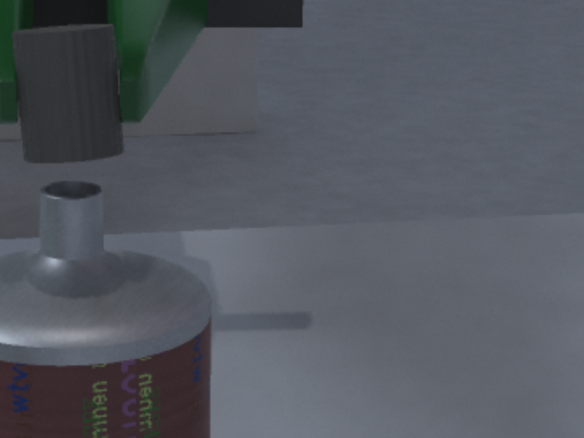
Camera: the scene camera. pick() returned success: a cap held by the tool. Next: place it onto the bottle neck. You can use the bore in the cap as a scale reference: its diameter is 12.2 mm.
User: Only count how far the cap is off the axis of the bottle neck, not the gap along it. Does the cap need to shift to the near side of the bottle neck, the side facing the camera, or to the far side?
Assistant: far
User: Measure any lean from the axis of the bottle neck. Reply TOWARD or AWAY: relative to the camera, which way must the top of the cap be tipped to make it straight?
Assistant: TOWARD
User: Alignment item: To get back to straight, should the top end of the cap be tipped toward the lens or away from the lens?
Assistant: The top end should be tipped 8° toward the lens.
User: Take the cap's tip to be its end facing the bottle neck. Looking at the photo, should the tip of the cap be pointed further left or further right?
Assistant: It should be pointed further left.
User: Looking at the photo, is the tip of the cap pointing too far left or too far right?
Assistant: It's pointing too far right.
